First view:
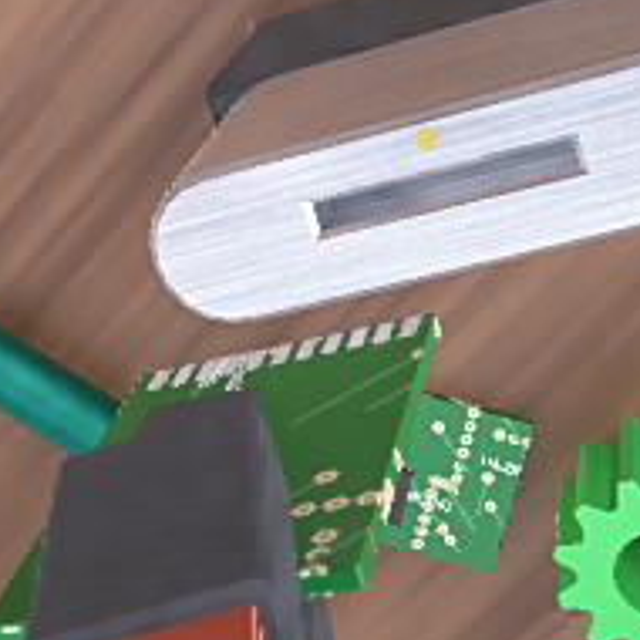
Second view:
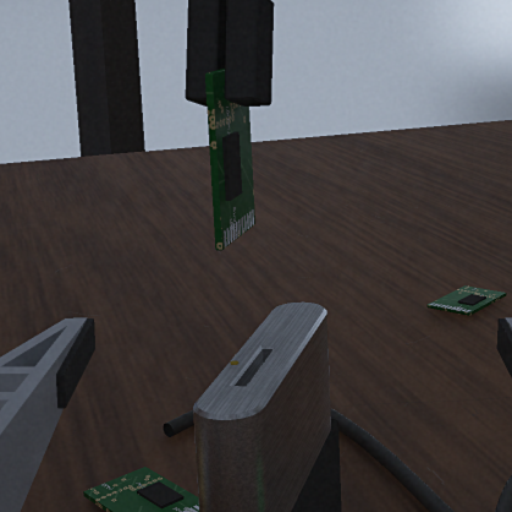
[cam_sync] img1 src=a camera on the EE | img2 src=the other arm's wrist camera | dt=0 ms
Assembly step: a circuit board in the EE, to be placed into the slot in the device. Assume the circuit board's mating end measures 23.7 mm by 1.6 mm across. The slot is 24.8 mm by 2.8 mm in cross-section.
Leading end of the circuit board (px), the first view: x=288, y=352
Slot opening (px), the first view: x=442, y=188
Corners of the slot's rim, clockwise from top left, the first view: x=309, y=206, x=571, y=139, x=580, y=168, x=318, y=233
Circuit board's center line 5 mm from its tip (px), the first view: x=275, y=379
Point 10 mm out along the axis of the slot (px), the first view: x=429, y=224
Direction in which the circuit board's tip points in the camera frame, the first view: [0.23, -0.32, 0.92]
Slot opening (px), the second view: x=253, y=364
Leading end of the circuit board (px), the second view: x=236, y=237
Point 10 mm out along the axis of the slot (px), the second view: x=251, y=324
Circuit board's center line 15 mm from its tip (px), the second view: x=232, y=171
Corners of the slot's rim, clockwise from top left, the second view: x=262, y=346, x=273, y=346, x=244, y=385, x=232, y=384
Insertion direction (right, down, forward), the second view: [0.04, 0.98, 0.17]
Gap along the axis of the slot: 33.3 mm
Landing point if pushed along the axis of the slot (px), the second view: x=243, y=378
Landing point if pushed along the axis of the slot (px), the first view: x=354, y=210
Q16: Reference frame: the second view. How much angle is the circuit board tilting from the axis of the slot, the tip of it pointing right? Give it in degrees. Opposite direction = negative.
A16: 0
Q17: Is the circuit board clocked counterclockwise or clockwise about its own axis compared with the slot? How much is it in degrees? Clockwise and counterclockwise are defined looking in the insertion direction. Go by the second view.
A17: 1° clockwise
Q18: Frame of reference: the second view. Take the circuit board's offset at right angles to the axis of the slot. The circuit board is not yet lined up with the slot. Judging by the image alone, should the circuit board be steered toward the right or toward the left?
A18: Toward the right
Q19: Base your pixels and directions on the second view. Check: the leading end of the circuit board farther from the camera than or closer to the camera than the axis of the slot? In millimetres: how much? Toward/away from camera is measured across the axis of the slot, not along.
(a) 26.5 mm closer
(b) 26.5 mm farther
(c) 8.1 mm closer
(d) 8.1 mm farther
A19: c
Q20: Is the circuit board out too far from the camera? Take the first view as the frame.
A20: Yes
